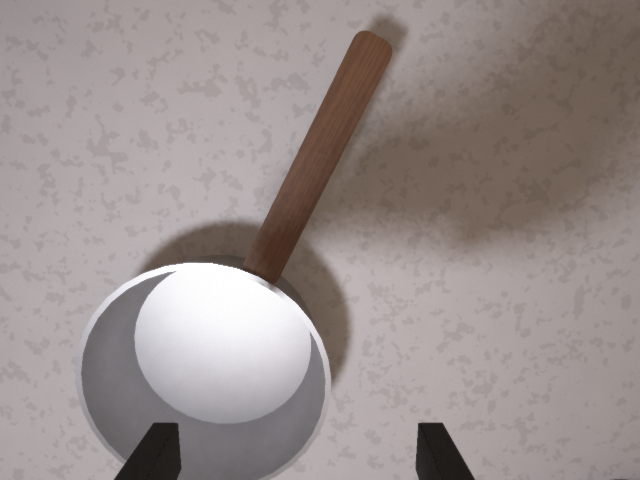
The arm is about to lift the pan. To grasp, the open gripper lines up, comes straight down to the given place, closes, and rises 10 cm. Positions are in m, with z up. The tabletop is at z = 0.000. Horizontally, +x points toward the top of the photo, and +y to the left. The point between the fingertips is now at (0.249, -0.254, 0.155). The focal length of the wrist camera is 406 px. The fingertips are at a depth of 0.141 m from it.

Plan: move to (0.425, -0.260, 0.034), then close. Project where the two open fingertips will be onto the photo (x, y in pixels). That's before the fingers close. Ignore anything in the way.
(238, 8) and (389, 10)

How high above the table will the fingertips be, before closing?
0.034 m

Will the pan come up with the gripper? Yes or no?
No
